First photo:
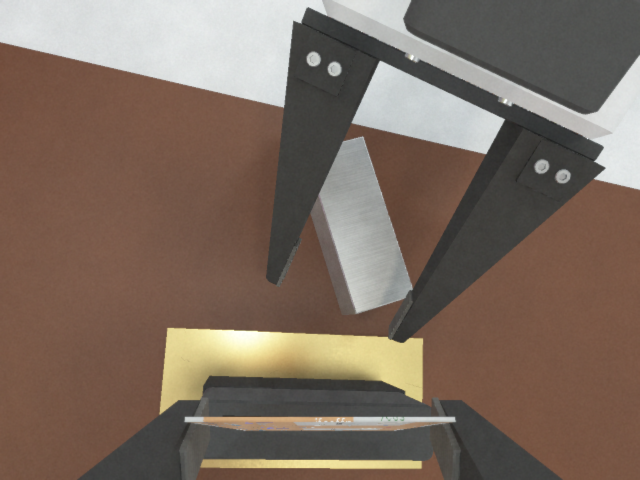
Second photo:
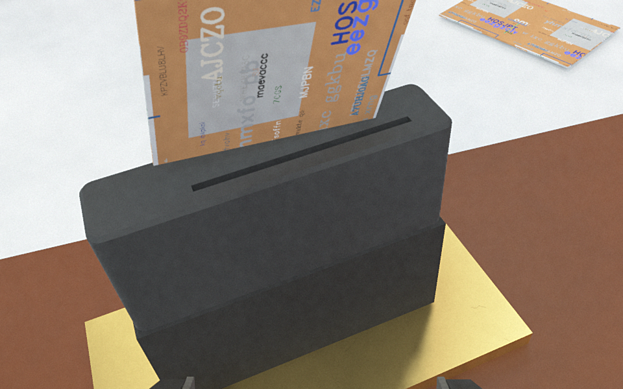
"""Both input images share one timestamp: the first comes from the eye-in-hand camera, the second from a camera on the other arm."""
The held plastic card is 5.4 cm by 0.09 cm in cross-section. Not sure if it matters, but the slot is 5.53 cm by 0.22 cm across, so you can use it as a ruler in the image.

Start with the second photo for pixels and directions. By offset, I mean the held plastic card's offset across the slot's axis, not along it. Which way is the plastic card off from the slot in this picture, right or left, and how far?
Left, 7.4 mm
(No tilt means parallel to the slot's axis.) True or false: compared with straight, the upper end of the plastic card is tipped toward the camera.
True
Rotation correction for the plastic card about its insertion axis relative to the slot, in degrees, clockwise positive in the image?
+1.6
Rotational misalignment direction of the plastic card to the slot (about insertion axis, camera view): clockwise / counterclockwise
counterclockwise
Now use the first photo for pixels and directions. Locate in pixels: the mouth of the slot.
(298, 420)
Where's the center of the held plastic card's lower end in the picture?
(320, 429)
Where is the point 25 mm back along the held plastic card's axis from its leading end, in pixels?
(320, 427)
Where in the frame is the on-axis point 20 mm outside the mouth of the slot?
(305, 431)
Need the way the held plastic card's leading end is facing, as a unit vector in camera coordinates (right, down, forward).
[0.00, 0.37, 0.93]
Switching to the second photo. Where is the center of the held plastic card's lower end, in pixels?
(272, 139)
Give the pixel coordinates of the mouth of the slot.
(305, 152)
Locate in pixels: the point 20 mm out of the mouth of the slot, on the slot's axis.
(298, 80)
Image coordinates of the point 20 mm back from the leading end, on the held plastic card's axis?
(281, 72)
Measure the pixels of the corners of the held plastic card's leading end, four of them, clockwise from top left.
(159, 161), (368, 116), (370, 119), (160, 164)
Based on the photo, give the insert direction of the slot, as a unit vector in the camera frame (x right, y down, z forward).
[0.07, 0.69, 0.72]
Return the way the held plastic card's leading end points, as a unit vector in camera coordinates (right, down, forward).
[-0.16, 0.58, 0.80]
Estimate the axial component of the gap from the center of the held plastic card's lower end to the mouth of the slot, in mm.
5.1
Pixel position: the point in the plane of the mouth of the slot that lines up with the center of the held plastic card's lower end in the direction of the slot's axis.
(274, 155)
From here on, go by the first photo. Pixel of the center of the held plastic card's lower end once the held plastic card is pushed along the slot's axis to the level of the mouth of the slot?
(317, 426)
